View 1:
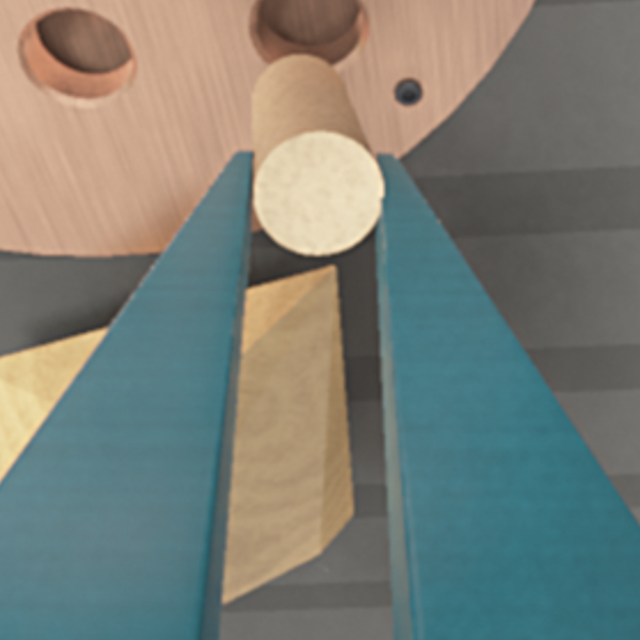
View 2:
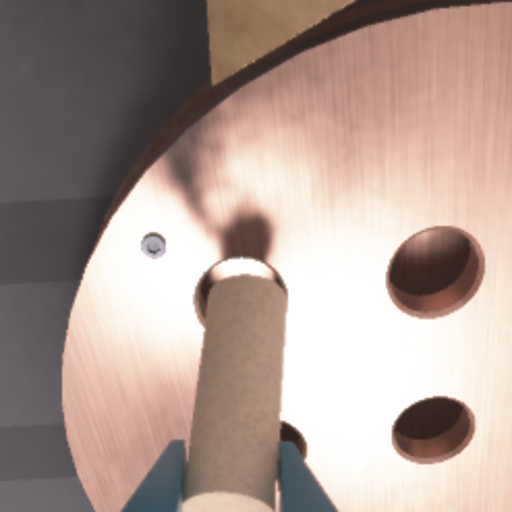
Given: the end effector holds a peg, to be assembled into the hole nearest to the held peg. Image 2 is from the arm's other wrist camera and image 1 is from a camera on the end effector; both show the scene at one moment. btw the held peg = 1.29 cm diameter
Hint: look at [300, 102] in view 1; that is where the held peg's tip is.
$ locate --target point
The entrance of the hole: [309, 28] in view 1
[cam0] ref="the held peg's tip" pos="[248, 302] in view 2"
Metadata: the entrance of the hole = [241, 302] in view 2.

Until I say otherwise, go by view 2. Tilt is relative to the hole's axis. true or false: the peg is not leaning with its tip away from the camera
true
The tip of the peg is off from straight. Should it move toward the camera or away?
away
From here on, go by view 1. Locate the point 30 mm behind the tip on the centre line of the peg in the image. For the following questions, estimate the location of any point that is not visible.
[314, 170]
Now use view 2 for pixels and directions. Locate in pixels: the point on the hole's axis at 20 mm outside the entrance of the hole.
[241, 361]
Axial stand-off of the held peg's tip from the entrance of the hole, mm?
10.4 mm
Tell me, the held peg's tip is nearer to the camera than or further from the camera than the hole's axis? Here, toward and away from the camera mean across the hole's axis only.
Nearer
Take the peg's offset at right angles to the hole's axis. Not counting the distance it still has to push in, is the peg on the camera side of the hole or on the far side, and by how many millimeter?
On the camera side, 5.1 mm.
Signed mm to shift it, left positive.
1.1 mm
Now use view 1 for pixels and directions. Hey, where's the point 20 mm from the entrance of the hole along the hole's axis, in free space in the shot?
[306, 113]
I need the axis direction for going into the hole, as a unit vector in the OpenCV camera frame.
[0.00, -0.67, 0.74]
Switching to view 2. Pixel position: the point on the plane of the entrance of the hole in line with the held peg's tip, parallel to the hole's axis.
[247, 274]
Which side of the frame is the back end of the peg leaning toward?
Left
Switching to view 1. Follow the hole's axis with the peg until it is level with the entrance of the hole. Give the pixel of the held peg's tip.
[301, 59]
